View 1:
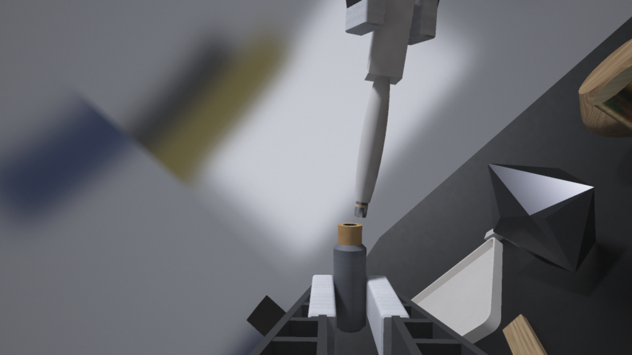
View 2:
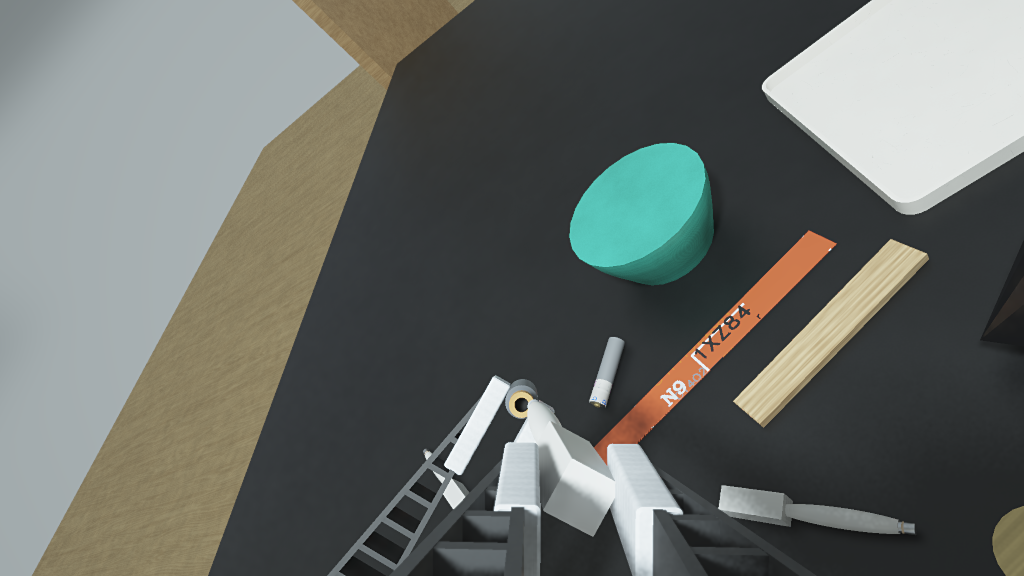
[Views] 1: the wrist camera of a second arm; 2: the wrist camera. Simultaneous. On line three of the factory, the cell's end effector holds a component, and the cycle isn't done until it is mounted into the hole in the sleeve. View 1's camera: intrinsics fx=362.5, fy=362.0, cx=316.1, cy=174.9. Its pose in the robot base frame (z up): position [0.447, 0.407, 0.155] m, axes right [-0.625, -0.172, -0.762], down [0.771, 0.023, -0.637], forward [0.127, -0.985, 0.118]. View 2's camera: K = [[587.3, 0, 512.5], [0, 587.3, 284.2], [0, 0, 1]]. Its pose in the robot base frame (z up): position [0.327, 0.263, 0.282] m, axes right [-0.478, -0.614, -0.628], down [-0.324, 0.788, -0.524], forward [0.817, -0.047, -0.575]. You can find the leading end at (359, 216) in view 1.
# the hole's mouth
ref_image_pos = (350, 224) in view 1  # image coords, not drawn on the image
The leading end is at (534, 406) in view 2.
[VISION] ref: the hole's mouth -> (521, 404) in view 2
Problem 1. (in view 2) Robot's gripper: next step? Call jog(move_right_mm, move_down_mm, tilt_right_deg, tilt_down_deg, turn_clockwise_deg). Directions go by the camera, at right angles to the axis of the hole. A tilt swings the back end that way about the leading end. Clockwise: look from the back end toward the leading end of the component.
jog(-4.1, 0.0, -6, -6, 0)
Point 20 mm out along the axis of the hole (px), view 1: (350, 166)
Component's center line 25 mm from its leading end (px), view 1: (371, 144)
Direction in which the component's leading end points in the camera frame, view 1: [-0.15, 0.99, 0.06]
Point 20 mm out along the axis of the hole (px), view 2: (520, 413)
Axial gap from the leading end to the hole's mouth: 2.5 mm
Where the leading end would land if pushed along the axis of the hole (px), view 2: (534, 405)
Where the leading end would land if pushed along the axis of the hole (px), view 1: (359, 223)

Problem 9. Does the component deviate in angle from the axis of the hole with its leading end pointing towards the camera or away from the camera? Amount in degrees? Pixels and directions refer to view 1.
1° away
